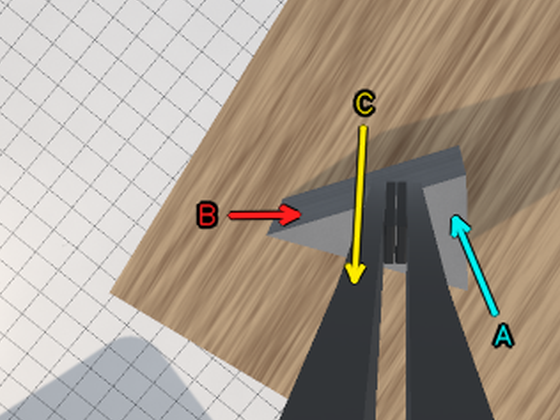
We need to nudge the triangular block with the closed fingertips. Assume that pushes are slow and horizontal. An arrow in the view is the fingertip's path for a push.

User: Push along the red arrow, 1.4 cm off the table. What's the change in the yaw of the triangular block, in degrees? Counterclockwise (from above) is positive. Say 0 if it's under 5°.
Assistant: 0

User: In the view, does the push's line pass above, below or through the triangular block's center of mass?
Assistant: Through it

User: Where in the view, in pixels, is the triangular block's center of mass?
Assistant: (400, 214)
